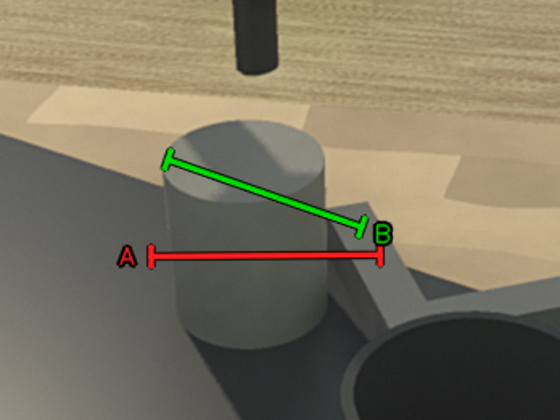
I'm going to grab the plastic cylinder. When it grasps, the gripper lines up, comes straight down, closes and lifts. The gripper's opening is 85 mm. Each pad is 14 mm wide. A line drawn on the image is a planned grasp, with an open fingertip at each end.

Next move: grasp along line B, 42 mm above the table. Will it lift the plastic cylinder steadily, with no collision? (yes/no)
yes
